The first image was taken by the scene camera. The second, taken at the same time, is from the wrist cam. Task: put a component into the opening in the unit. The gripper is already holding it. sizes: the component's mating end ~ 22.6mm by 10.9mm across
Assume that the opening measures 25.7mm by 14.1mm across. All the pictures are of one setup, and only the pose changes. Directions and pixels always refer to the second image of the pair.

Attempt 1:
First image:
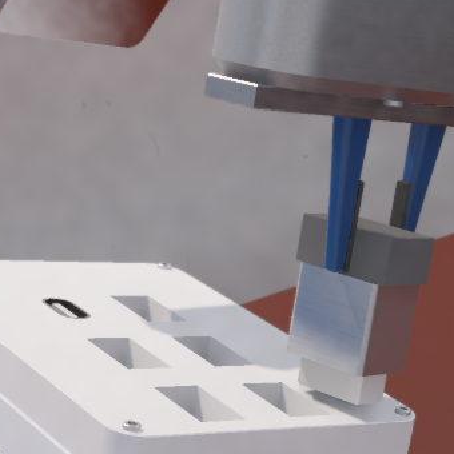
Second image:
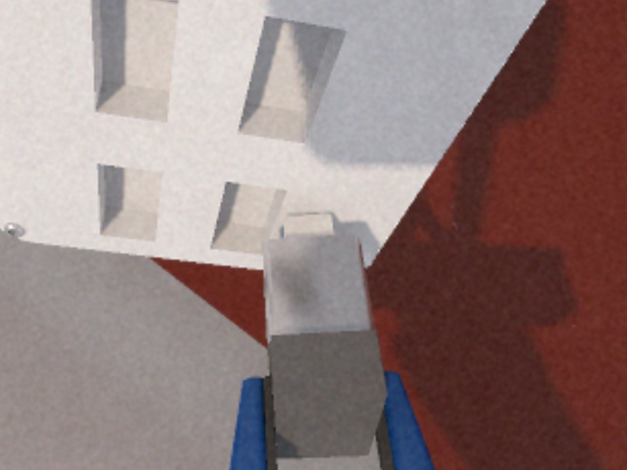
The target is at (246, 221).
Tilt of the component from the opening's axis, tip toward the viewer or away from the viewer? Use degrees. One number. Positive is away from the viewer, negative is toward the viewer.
3.5

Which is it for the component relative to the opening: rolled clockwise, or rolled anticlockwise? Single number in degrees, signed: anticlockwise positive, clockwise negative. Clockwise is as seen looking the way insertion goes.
14.7

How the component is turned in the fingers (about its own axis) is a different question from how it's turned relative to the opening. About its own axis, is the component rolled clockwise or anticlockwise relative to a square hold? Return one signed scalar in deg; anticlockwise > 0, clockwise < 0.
0.0

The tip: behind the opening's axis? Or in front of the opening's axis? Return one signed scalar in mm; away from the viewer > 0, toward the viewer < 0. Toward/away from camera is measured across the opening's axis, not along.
7

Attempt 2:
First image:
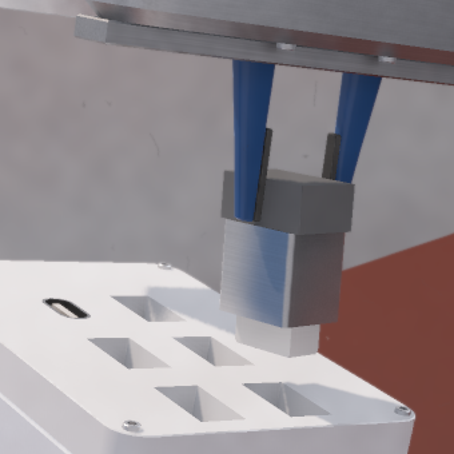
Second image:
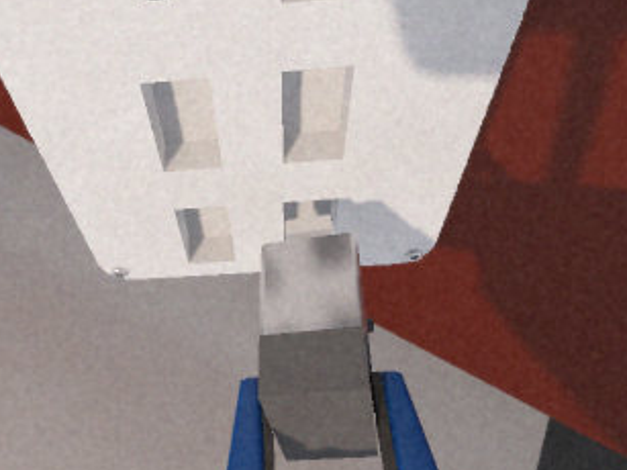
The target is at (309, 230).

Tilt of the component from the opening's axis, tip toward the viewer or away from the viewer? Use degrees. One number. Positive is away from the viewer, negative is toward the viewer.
7.3

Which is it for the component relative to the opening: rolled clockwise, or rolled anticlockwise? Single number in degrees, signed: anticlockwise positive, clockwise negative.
9.0

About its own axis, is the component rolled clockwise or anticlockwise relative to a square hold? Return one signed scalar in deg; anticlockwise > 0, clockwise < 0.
8.9

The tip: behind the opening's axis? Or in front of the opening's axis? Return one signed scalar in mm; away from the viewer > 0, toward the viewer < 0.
-9

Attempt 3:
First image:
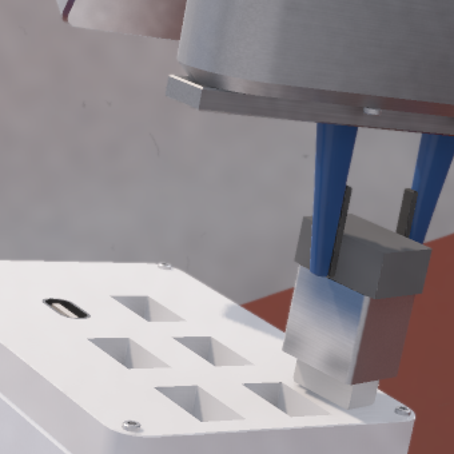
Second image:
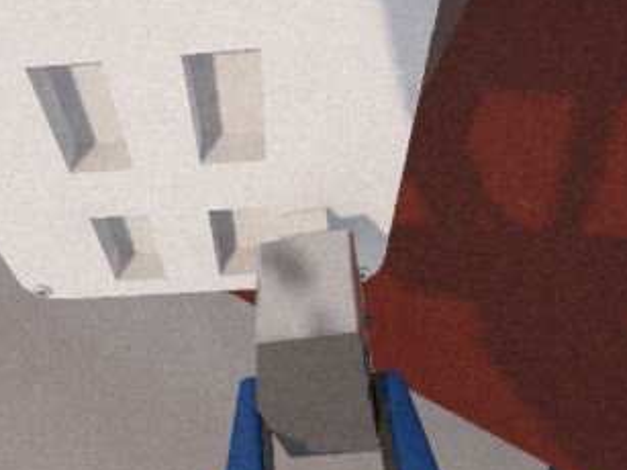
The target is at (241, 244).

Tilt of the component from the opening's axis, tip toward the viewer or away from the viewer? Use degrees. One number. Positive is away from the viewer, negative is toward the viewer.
-2.2

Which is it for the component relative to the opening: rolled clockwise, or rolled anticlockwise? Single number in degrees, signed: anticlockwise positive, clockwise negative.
11.1

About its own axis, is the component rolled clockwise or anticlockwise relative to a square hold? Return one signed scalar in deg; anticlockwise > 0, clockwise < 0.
11.1

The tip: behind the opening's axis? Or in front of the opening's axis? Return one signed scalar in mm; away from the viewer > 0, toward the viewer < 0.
-1

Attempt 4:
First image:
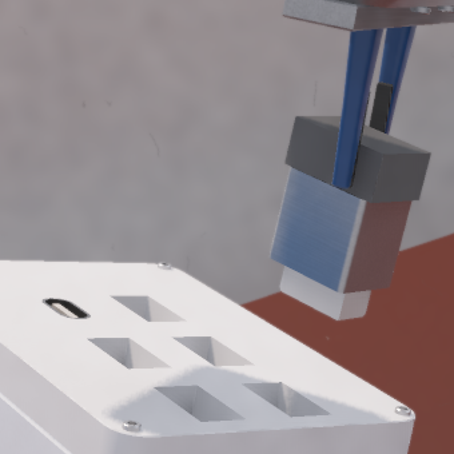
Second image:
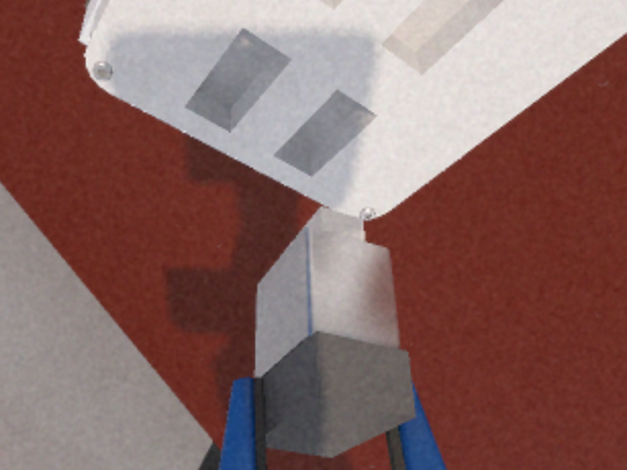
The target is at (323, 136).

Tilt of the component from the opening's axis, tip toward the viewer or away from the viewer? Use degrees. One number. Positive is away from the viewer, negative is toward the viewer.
-2.7

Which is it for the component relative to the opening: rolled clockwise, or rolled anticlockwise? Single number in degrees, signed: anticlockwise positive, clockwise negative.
13.3

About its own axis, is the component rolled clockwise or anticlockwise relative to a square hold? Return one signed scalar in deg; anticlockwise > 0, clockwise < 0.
-25.8

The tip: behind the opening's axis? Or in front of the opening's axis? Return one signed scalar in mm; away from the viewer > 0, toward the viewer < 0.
5

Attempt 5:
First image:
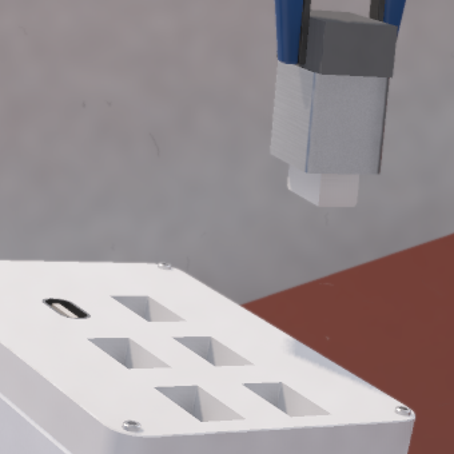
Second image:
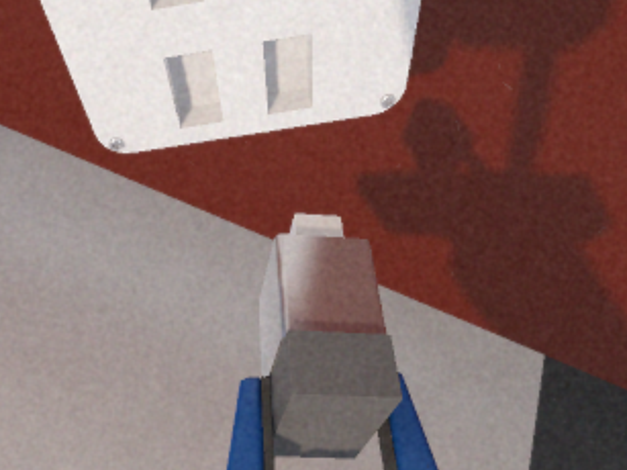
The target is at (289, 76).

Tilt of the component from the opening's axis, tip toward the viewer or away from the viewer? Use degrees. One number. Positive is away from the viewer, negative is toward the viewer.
3.9

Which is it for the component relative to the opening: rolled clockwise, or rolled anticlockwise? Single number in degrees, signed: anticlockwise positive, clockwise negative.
-12.4

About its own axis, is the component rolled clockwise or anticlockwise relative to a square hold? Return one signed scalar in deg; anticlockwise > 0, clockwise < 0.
-10.7

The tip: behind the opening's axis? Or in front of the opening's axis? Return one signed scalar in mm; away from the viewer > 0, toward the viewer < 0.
3

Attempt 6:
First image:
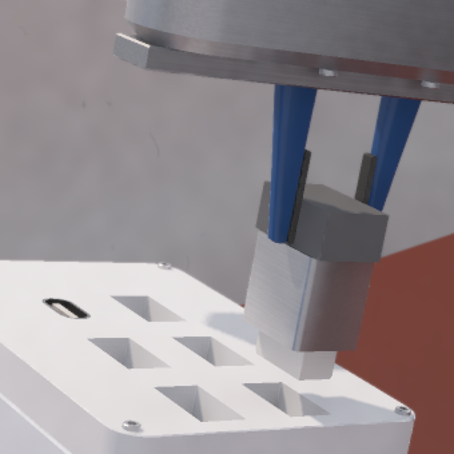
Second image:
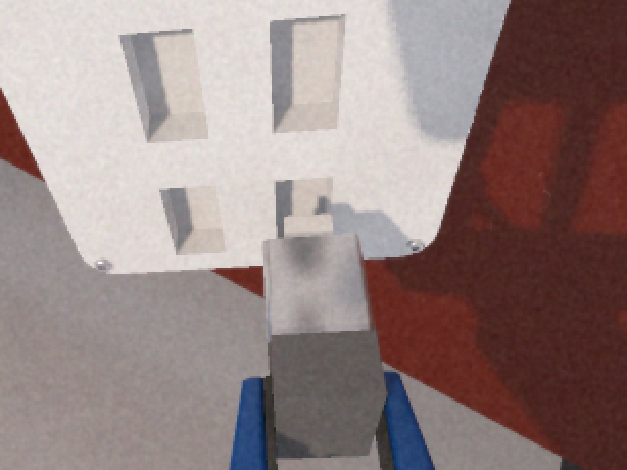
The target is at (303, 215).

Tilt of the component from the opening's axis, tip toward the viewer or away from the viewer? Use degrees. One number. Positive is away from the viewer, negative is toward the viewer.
0.0

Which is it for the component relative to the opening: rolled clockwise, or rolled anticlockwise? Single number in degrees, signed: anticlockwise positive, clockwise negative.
0.0

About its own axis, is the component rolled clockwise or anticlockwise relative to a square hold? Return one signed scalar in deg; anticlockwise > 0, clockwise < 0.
0.0

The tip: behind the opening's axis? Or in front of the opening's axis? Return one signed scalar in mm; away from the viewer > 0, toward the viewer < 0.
0
